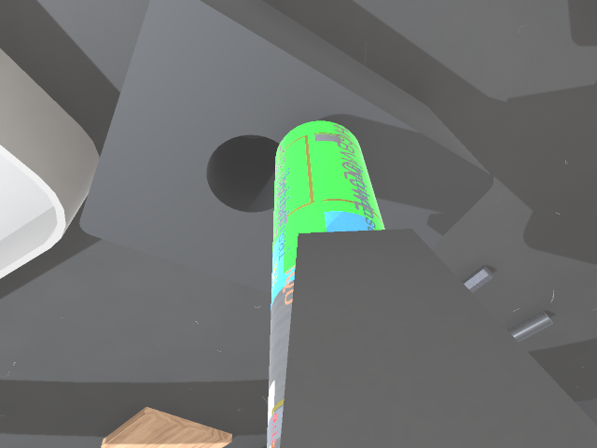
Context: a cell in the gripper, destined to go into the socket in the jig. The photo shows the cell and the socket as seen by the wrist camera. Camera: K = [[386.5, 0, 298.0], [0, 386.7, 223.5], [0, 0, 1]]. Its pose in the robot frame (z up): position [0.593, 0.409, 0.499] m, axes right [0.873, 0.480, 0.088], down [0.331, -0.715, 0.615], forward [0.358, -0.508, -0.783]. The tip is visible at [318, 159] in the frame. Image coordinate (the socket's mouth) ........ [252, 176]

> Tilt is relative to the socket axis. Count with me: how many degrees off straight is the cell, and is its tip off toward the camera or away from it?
2 degrees, toward the camera.

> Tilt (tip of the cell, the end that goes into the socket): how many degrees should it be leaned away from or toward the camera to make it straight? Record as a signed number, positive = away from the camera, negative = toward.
2°

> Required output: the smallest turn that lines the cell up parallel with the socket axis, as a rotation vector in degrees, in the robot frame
[-4, 2, 0]

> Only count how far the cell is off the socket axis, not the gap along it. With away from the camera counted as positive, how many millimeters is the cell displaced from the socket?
-6 mm

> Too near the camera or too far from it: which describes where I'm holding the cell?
Too near the camera.

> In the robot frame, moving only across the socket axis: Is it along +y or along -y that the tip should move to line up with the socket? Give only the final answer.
-y

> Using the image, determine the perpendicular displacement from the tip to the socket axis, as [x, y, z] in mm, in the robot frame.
[-11.1, -14.5, 0.0]

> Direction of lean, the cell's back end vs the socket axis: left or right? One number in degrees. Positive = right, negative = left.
-4

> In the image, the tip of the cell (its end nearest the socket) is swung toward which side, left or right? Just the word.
right
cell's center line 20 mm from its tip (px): [325, 210]
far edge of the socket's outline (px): [258, 212]
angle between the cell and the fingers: 0 deg
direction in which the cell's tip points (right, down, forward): [-0.03, -0.65, 0.76]
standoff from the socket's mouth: 6 mm
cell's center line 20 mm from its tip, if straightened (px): [330, 207]
